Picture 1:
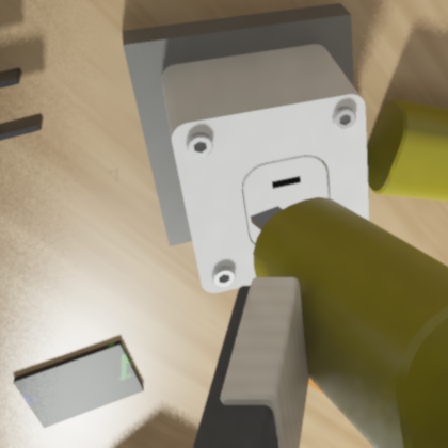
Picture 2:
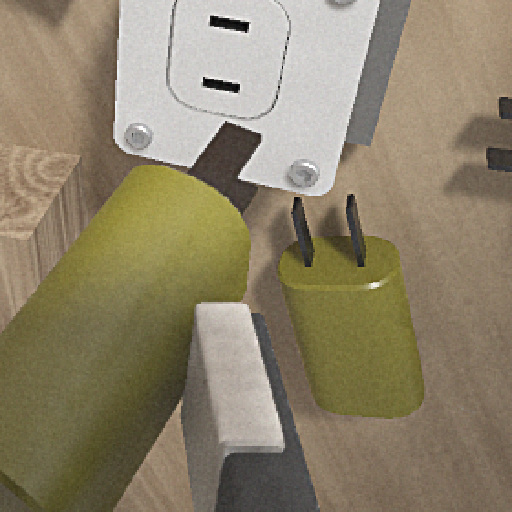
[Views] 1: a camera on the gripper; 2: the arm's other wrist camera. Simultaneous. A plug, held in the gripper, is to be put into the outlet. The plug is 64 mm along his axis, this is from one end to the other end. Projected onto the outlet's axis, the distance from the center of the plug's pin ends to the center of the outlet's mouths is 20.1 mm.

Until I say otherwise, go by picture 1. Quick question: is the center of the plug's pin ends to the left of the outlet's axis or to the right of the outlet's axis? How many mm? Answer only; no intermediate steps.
6.8 mm left
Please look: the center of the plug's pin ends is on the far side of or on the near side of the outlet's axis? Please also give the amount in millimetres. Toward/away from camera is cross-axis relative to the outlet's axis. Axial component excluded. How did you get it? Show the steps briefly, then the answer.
Picture 1: tip at [269, 240], outlet at [288, 203]
Picture 2: tip at [242, 156], outlet at [224, 55]
Let g be the gap along the axis, d the offset away from picture 1's camera, and s the offset to the right in picture 1
s ≈ -6.8 mm
In picture 1 it looks 5.7 mm out along the axis: 0.61 g + 0.8 d + 0.03 s = 5.7
In picture 2 it looks 13.6 mm out along the axis: 0.5 g - 0.78 d + 0.38 s = 13.6
Solving: g = 20.0 mm, d = -7.9 mm
Final answer: 7.9 mm to the near side
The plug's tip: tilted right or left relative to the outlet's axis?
left
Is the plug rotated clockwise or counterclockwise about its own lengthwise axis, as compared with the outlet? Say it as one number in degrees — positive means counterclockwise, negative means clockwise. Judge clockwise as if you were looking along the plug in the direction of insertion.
1
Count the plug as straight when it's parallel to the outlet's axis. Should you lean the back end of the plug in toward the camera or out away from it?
away
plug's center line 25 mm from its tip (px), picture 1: [326, 286]
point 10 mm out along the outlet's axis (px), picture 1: [298, 227]
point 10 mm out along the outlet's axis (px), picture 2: [212, 82]
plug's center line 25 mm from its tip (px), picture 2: [164, 267]
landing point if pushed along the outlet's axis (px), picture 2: [264, 95]
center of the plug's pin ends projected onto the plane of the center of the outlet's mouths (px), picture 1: [252, 188]
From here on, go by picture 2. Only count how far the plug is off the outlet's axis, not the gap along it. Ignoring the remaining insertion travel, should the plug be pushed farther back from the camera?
No.
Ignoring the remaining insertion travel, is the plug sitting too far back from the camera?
Yes.
